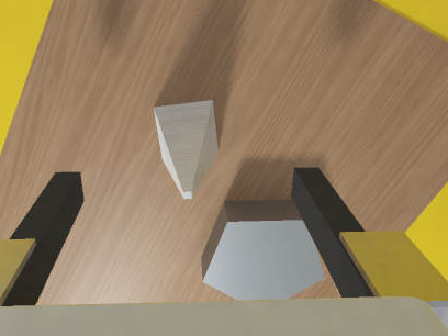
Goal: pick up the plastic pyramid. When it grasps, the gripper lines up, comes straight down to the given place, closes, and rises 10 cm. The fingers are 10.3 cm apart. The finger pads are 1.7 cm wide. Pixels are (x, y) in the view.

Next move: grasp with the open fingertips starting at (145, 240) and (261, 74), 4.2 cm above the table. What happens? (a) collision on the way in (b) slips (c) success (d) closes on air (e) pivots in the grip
c
